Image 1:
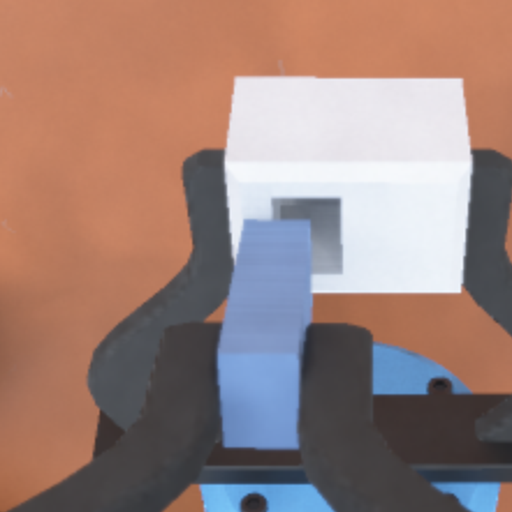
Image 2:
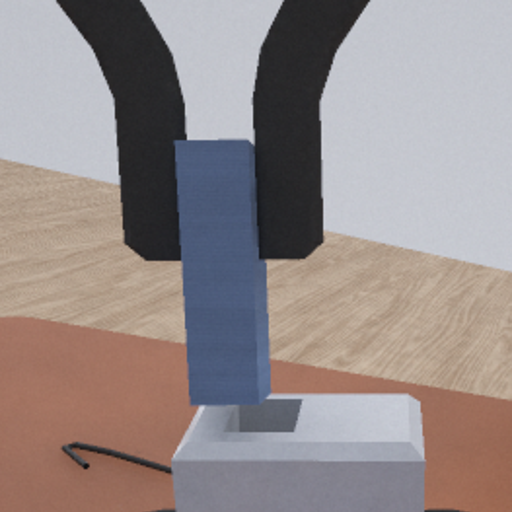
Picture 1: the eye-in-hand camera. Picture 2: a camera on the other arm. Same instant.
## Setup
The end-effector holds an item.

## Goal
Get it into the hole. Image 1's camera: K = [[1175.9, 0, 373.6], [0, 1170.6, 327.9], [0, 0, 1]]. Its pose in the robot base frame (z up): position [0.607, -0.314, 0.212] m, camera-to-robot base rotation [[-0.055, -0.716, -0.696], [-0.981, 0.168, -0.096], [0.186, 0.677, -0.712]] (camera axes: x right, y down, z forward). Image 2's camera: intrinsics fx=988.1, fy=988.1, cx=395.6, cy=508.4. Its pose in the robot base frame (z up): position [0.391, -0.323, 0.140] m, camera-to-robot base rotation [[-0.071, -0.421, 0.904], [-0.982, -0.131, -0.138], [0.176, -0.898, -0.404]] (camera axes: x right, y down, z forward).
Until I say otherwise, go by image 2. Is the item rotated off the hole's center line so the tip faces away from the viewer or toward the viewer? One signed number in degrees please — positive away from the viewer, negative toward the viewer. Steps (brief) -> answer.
If it were straight, the item would be seen about 72° from end-on
It's seen about 83° from end-on
Its rear end leans 83 - 72 = 11° away from the viewer, so its tip points toward the viewer
Answer: -11
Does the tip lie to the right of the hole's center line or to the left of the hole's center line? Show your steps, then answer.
Tip at (232, 399), hole at (264, 415)
Gap along the axis ≈ 2.8 mm
Pushed straight in, it lands at (233, 420)
Its miss has a component of 30.9 px to the left
Scale that way ≈ 7.95 px/mm
Offset = 30.9 / 7.95 = 3.9 mm
Answer: Left
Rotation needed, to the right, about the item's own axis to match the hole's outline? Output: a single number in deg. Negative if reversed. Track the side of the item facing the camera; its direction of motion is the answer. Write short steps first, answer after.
Across its tip, its midline runs from (199, 399) to (265, 398)
Matched to the hole, that would run from (199, 399) to (265, 398)
So it's rolled about 0°
Answer: 0
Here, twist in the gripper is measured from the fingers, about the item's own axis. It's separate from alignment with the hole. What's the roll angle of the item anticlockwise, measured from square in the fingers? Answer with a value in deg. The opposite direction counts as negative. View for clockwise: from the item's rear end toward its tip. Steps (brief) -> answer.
Across its tip, its midline runs from (199, 399) to (265, 398)
Square in the fingers, that would run from (199, 399) to (265, 398)
So it's rolled about 0°
Answer: 0
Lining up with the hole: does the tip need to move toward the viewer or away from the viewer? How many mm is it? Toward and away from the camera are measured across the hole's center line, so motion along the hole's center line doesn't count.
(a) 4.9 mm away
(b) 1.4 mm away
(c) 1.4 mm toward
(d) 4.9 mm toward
b
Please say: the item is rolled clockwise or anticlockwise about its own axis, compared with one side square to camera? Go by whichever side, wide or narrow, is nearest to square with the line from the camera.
Clockwise
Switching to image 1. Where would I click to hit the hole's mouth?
(307, 236)
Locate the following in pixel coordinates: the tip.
(278, 262)
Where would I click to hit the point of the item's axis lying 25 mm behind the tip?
(263, 375)
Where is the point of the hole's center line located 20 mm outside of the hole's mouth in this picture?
(303, 347)
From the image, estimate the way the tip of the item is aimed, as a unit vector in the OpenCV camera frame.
[0.00, -0.54, 0.84]
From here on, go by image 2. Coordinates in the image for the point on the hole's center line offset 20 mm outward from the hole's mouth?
(255, 256)
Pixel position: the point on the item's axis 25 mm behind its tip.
(222, 189)
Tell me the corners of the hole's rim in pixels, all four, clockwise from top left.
(237, 399), (302, 399), (294, 432), (223, 432)
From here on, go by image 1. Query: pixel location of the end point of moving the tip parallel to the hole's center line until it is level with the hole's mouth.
(279, 248)
